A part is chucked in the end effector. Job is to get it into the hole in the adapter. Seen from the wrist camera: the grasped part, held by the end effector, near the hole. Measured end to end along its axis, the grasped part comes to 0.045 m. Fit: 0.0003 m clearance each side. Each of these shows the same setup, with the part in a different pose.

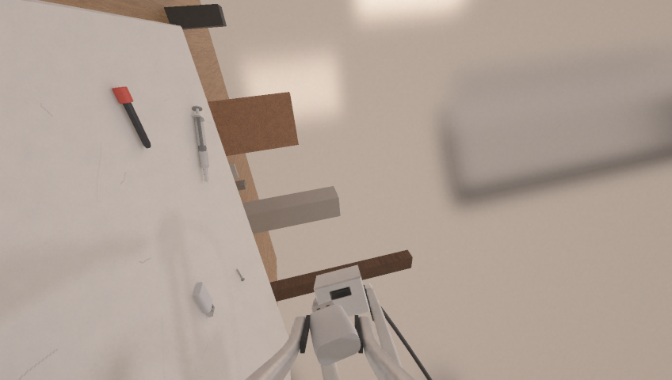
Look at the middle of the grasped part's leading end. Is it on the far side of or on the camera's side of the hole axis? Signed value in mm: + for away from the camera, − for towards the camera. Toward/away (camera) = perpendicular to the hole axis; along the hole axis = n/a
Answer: 3.1

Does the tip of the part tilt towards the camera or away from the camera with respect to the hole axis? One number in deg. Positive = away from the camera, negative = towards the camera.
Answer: 7.2

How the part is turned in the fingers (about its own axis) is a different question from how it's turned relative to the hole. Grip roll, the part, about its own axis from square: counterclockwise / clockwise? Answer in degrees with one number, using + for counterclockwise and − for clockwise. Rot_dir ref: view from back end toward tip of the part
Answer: 15.5

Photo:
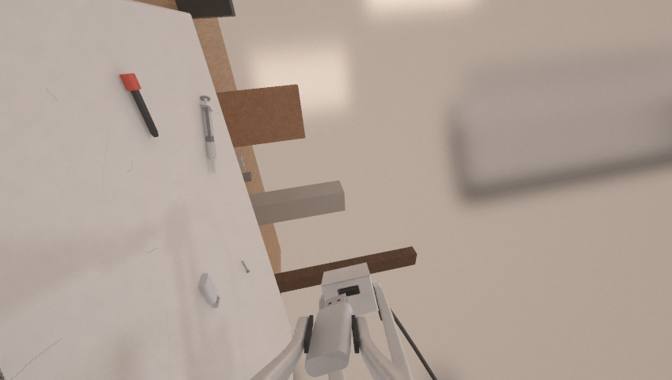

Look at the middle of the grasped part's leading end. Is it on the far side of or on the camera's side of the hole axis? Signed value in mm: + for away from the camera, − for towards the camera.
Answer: 1.3

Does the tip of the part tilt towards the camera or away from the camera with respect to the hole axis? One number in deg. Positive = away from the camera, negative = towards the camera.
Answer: -4.2

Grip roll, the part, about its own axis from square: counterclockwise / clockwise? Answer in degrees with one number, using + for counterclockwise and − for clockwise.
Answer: 22.3

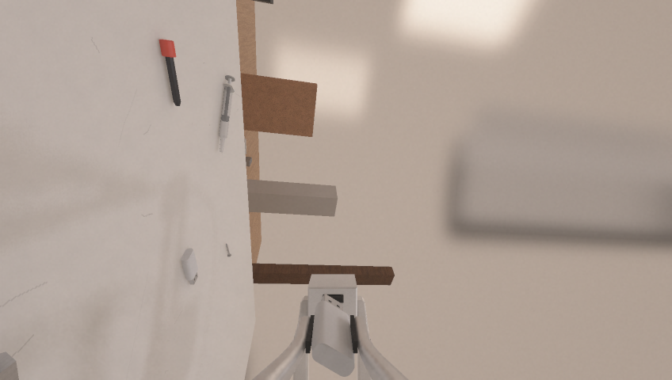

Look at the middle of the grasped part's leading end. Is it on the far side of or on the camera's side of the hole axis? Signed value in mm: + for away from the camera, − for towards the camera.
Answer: -2.9

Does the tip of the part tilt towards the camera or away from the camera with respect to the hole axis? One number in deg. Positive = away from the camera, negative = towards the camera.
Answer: -1.7

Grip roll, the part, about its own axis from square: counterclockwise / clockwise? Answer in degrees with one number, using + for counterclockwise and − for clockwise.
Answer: -31.9
